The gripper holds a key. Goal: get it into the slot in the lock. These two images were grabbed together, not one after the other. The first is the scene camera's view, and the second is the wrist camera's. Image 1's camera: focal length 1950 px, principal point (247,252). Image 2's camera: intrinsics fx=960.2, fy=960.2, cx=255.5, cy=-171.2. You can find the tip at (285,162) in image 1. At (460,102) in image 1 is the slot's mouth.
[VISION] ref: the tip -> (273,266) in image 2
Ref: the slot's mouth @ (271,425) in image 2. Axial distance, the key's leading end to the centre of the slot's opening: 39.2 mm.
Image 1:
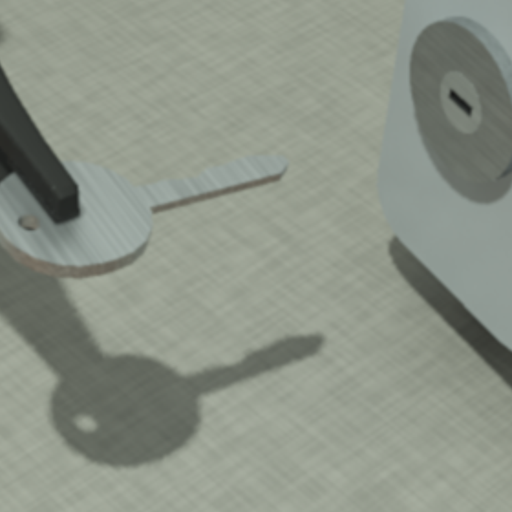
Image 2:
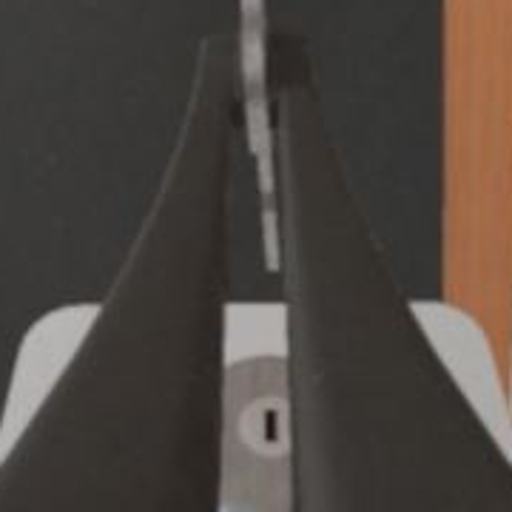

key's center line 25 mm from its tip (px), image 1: (163,194)
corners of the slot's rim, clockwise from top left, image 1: (450,87), (472,107), (470,117), (448,97)
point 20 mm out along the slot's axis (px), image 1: (374,134)
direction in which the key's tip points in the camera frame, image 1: [0.85, -0.24, 0.47]
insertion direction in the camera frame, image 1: [0.83, -0.32, 0.45]
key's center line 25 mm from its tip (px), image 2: (264,152)
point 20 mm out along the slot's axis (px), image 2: (272,345)
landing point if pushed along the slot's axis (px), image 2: (270,429)
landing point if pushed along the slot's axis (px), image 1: (458,99)

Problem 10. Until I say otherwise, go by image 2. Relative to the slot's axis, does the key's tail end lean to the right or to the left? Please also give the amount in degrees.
4 deg left

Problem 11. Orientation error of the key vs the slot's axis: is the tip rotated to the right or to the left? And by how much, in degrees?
4 deg right

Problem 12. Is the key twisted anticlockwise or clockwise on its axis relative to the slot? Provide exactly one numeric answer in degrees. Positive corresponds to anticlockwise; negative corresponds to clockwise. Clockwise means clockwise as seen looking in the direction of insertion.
-1

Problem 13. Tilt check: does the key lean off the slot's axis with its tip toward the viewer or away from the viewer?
away

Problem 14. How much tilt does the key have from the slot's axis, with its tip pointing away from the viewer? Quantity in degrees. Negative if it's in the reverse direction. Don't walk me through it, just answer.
+3

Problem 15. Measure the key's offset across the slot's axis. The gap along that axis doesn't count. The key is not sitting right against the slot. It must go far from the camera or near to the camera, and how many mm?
Far from the camera, by 0.8 mm.

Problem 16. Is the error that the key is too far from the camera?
No

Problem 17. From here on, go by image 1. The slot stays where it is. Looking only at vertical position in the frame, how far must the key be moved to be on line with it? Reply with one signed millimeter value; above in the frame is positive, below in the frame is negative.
-0.7 mm

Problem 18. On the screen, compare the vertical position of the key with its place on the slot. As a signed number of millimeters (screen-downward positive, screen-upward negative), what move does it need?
+0.7 mm

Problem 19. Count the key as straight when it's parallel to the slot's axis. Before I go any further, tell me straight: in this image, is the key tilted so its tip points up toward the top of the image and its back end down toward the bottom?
No

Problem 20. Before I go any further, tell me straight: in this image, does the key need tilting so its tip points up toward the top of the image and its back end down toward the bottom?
Yes

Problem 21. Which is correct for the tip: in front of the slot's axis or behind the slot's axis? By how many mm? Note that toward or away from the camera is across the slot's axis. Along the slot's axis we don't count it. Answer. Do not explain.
0.5 mm behind
